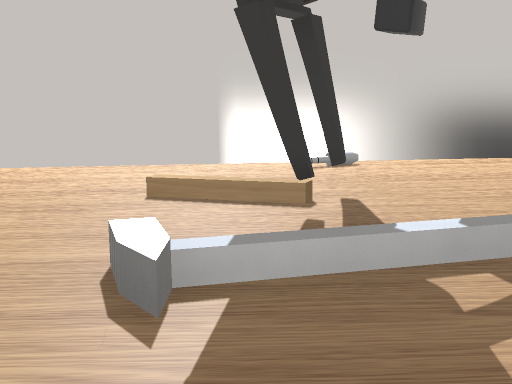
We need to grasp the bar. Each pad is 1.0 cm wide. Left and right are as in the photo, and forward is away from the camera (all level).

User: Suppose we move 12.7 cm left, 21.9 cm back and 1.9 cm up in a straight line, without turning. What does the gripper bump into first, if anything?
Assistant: Nothing
